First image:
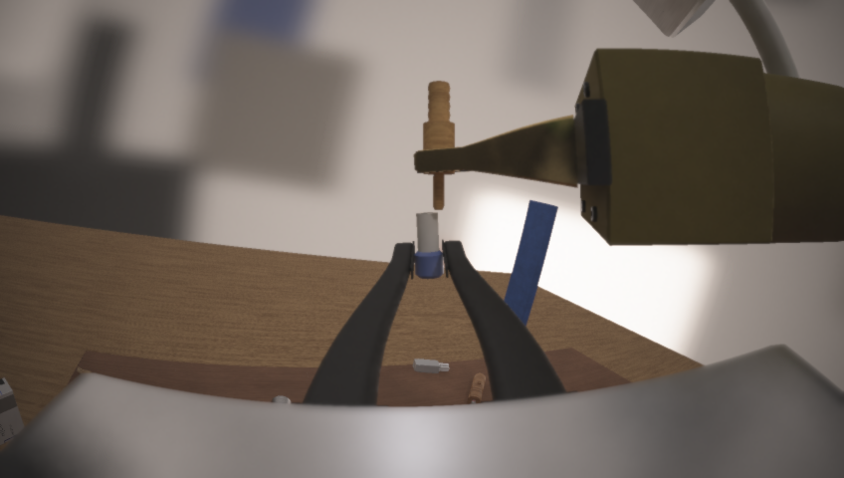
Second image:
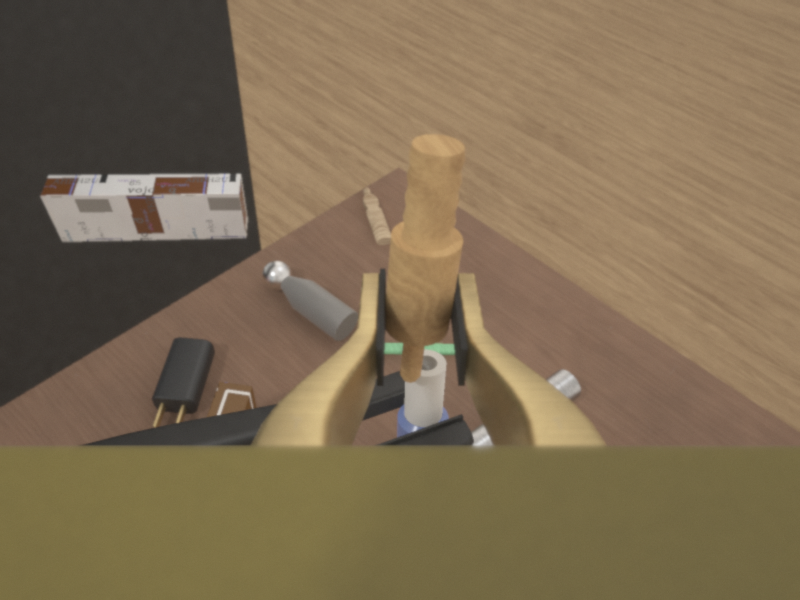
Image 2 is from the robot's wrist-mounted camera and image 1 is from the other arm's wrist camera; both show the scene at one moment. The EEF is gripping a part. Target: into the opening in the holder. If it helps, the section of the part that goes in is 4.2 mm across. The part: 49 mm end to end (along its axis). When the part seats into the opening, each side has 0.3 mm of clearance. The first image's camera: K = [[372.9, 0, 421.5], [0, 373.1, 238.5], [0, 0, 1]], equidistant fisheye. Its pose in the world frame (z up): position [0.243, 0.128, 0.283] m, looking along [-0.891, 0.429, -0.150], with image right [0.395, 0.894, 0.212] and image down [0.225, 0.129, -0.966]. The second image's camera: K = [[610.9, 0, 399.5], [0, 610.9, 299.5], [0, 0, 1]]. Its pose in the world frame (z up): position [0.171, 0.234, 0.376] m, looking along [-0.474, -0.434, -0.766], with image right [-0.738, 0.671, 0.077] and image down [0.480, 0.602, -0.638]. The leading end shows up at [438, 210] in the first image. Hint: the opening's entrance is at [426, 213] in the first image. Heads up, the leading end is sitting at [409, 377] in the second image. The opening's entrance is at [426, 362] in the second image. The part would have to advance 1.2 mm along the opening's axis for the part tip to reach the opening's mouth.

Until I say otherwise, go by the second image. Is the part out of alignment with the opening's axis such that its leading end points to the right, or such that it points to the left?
Left
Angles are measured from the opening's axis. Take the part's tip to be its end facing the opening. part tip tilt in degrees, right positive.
-3
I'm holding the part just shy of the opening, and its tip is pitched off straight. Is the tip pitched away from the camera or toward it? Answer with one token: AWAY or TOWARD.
AWAY
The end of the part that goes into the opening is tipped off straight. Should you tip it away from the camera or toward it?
toward
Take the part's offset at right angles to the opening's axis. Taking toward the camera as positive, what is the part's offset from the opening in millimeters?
5.9 mm
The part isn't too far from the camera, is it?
No, it isn't.
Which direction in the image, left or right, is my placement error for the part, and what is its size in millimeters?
Left, 3.1 mm
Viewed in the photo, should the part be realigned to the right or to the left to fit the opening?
Right
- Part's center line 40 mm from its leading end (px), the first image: [439, 105]
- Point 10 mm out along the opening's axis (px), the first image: [425, 187]
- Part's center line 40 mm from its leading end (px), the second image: [431, 197]
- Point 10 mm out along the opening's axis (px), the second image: [428, 324]
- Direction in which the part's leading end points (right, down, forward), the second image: [-0.08, 0.79, 0.61]
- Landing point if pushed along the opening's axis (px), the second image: [409, 381]
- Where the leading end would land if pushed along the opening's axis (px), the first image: [438, 213]
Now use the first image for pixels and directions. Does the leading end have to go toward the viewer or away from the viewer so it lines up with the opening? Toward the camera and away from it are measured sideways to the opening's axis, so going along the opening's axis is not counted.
Away
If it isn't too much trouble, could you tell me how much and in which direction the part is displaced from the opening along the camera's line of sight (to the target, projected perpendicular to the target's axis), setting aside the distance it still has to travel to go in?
5.0 mm toward the camera
